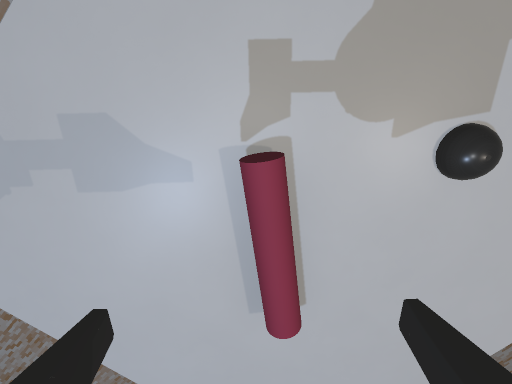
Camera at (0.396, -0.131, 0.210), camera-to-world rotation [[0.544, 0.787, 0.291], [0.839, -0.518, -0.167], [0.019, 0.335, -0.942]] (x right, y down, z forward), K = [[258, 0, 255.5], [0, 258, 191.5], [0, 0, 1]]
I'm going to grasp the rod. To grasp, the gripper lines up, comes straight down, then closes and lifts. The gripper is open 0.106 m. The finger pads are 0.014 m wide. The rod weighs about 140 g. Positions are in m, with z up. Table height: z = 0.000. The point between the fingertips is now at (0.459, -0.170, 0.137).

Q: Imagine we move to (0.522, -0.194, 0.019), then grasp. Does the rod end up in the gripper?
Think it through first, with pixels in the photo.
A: Open fingertips: (209, 270) and (329, 266)
Their height above the table: 0.019 m
Way in: clear.
The fingers overlap it by 0.015 m from their tips.
Width at the pads: 0.034 m
Once gripped, the pads press on it about 10° from head-on.
Weight: about 140 g
Center of mass: (274, 250), 0.017 m horizontally from the middle of where it's gripped
The pads can hold that.
Answer: Yes

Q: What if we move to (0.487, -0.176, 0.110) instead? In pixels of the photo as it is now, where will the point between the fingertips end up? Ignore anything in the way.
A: (276, 314)
